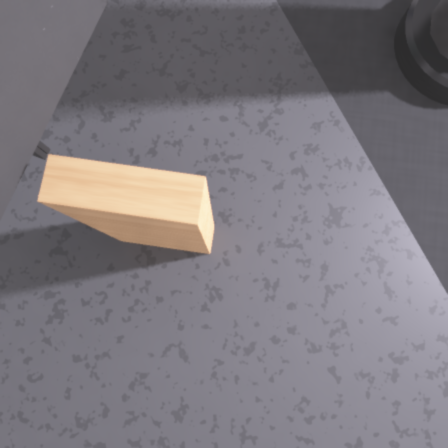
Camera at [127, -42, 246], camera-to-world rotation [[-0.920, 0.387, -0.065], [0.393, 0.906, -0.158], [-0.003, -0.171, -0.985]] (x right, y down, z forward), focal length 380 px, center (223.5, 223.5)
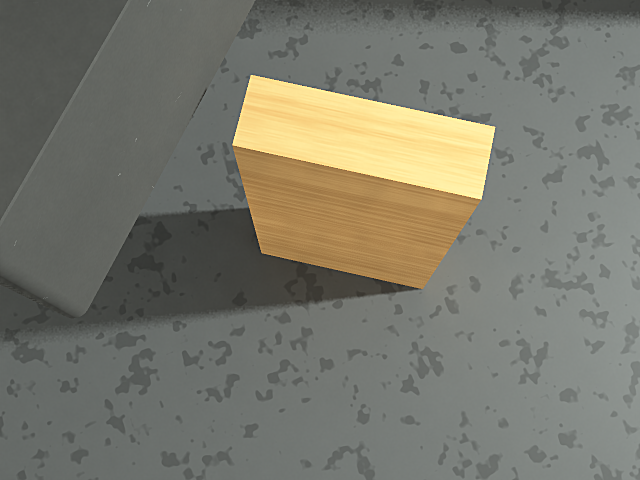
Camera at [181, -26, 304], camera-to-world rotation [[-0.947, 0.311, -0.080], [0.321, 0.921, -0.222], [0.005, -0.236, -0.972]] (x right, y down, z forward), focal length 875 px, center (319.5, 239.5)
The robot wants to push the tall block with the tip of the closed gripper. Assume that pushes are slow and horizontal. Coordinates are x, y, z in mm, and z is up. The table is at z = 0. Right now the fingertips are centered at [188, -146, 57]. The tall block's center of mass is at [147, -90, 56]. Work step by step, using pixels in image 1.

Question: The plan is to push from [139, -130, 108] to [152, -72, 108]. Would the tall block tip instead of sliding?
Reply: Center of mass: [151, 217]
Path: [107, 92] to [128, 239]
The push is 108 mm up, and the edge of the base is 11 mm past the center of mass.
Tipping takes table friction over about 0.1, and most tables have more.
Answer: Yes
